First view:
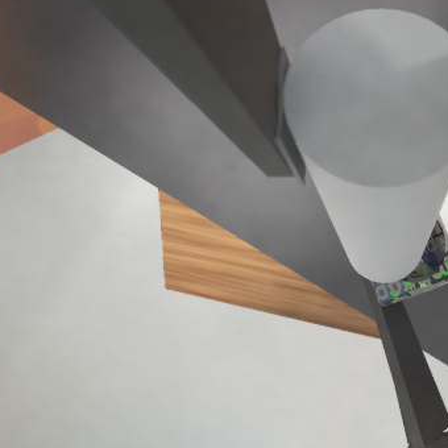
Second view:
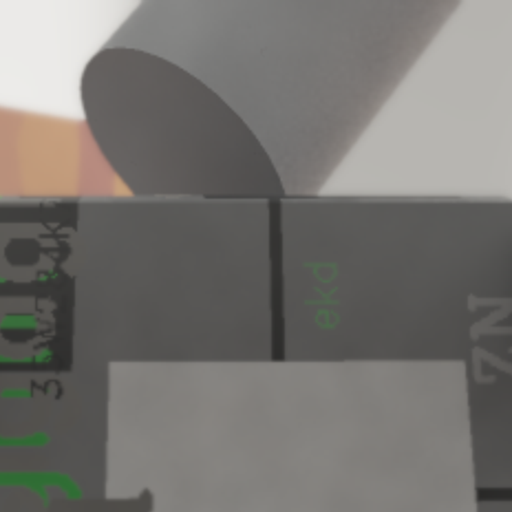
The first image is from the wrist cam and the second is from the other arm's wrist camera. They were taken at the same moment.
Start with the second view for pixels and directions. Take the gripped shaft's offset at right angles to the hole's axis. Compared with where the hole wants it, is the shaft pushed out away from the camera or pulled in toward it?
Pushed out
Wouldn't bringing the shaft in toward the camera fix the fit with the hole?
Yes
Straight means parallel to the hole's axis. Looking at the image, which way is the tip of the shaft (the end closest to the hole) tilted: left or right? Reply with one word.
left
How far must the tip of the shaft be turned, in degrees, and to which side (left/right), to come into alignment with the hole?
34 degrees, right
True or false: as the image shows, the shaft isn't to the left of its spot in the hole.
False
